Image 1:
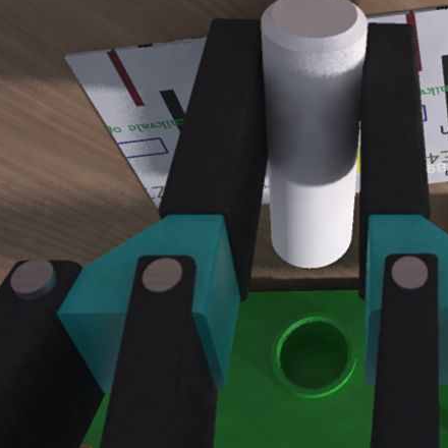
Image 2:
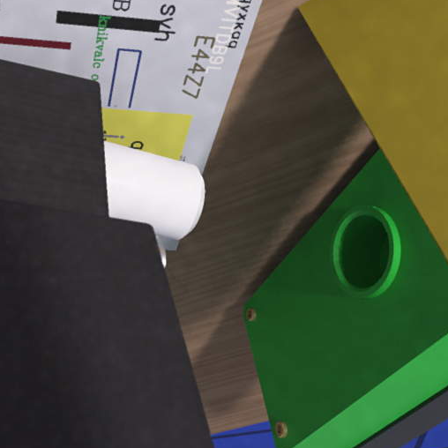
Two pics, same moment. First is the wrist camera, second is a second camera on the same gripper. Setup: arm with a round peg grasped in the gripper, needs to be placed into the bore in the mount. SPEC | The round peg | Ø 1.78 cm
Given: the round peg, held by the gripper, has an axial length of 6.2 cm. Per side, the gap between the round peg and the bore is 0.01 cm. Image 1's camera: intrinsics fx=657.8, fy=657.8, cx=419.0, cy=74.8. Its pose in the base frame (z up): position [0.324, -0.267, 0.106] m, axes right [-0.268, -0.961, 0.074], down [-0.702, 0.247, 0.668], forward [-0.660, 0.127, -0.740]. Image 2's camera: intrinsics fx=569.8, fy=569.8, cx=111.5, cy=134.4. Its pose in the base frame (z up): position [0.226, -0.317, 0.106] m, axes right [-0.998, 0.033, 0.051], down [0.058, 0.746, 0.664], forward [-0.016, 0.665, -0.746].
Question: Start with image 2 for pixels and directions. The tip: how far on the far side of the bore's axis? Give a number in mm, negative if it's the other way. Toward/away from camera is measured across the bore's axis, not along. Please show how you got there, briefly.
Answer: Image 2: tip at (190, 203), bore at (359, 250)
Image 1: tip at (311, 238), bore at (314, 351)
Let g be the gap along the axis, d the offset away from image 2's camera, and s the offset downward in image 2
s ≈ -3.4 mm
In image 2 it looks 36.8 mm out along the axis: 0.77 g + 0.63 d + 0.01 s = 36.8
In image 1 it looks 0.5 mm across the axis (right is positive): -0.66 d - 0.76 s = 0.5
Solving: g = 45.3 mm, d = 3.2 mm
So: 3.2
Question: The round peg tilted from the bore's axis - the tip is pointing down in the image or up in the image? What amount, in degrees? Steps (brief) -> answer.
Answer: Tip at (190, 203)
20 mm back along its center line: (110, 183)
If it were straight, that would be at (109, 187)
The difference has a component of 4.6 px up in the image
At about 4.46 px/mm, that's 4.6 / 4.46 = 1.0 mm
Its back end leans asin(1.0 / 20) = 3° that way, so its tip points down in the image
So: down, 3 deg
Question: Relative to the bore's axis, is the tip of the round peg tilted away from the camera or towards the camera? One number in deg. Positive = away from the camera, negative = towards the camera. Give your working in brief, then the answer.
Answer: Tip at (190, 203)
20 mm back along its center line: (110, 183)
If it were straight, that would be at (109, 187)
The difference has a component of 0.2 px away from the camera
At about 1.17 px/mm, that's 0.2 / 1.17 = 0.2 mm
Its back end leans asin(0.2 / 20) = 1° that way, so its tip points towards the camera
So: -1
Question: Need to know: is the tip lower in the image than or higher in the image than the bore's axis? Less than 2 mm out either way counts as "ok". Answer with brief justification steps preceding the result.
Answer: Tip at (190, 203), bore at (359, 250)
Gap along the axis ≈ 45.0 mm
Pushed straight in, it lands at (352, 235)
Its miss has a component of 13.8 px up in the image
Scale that way ≈ 4.03 px/mm
Offset = 13.8 / 4.03 = 3.4 mm
So: higher
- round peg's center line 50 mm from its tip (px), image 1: (314, 66)
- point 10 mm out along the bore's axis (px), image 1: (313, 333)
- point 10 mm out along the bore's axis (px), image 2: (324, 243)
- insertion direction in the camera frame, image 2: [0.95, 0.21, 0.25]
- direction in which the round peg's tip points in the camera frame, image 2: [0.94, 0.26, 0.23]
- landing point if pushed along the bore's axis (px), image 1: (315, 334)
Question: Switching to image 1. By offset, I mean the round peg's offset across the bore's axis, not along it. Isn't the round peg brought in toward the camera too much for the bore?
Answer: No
